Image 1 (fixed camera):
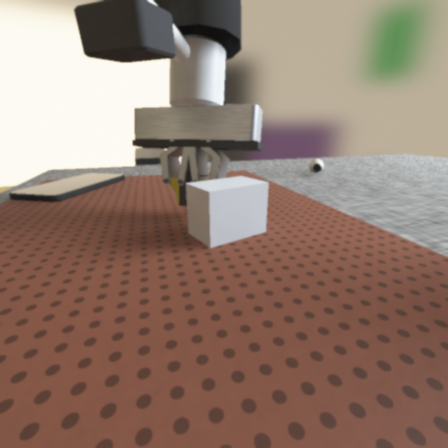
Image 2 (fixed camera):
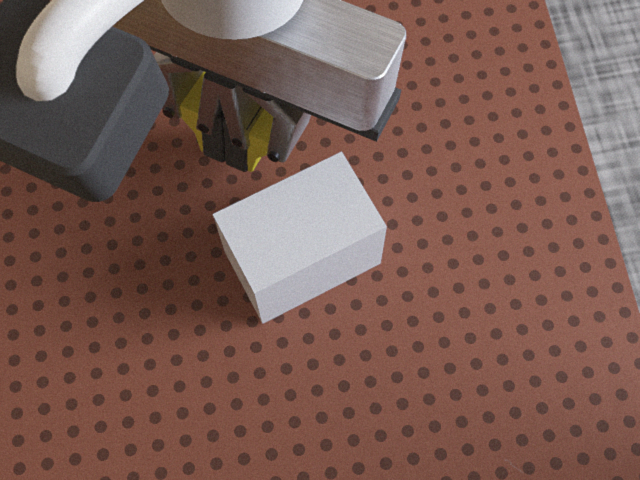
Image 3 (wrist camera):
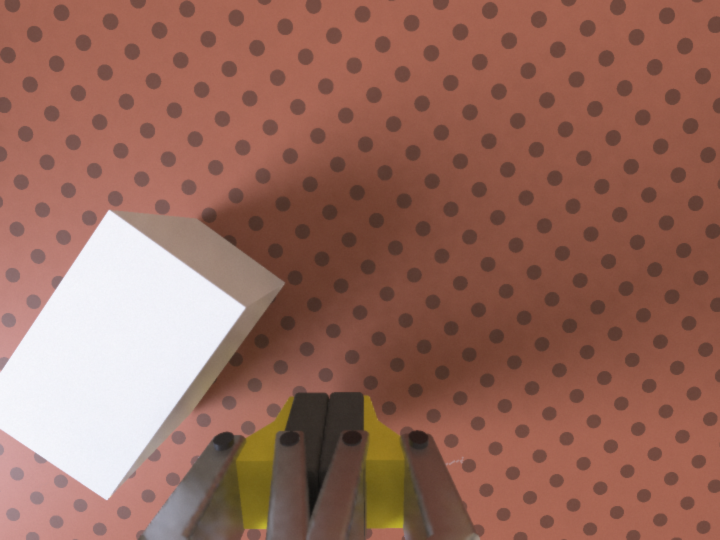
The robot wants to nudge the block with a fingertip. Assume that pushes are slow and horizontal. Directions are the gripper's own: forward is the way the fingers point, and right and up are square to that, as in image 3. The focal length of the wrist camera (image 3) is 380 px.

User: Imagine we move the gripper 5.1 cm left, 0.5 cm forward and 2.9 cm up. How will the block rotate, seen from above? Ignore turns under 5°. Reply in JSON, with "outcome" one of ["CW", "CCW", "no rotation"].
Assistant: {"outcome": "CW"}

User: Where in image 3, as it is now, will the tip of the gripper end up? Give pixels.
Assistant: [150, 328]

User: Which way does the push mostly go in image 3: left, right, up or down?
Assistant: left

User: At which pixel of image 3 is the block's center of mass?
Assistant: [159, 335]

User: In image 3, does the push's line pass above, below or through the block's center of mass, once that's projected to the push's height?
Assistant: Below it
